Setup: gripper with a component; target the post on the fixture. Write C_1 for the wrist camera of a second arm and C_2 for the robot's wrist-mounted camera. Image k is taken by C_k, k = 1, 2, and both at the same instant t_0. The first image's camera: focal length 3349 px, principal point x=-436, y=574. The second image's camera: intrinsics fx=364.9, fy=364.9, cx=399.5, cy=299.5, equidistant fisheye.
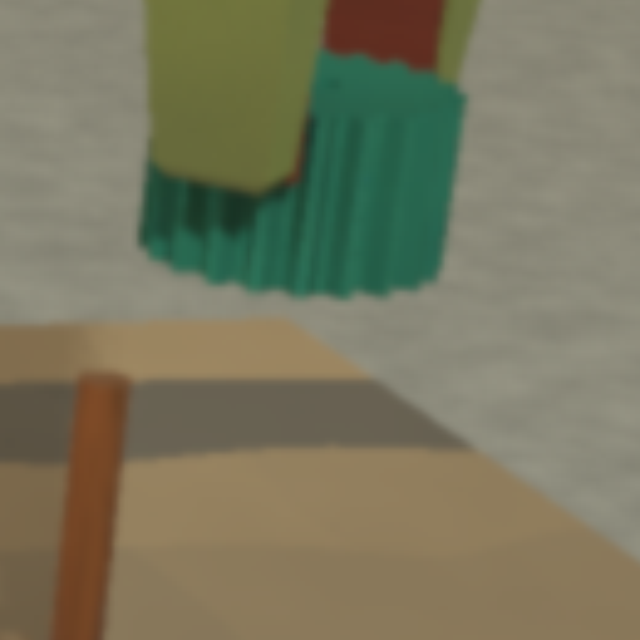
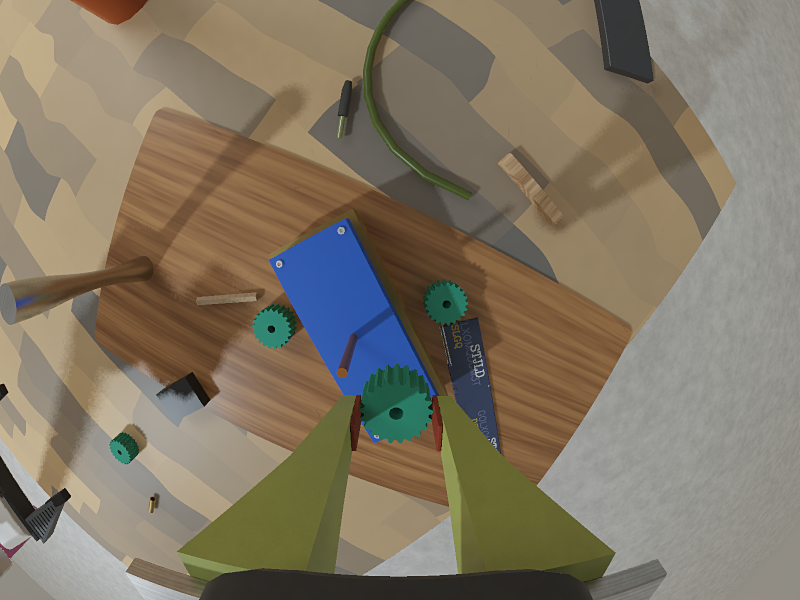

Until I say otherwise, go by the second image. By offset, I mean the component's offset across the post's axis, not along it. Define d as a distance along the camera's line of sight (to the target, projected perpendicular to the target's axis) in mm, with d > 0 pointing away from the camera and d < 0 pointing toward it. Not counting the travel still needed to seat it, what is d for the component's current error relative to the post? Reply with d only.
2.8
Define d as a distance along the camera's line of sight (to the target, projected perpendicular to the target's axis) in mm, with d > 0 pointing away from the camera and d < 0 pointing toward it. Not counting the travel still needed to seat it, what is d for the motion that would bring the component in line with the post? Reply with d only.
-2.8
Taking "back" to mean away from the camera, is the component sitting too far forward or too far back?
too far back
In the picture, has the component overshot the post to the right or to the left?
It has overshot to the right.
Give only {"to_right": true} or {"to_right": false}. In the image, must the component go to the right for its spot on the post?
{"to_right": false}
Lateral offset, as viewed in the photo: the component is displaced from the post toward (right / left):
Right
